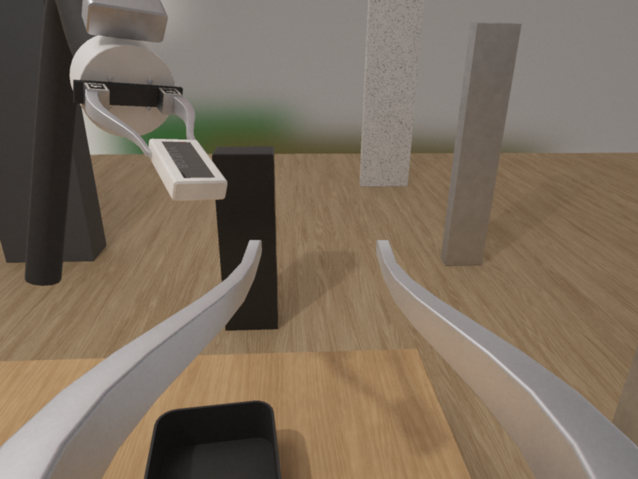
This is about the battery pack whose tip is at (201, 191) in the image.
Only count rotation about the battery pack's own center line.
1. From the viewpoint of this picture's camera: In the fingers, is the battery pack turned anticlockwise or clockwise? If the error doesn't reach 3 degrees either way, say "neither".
neither
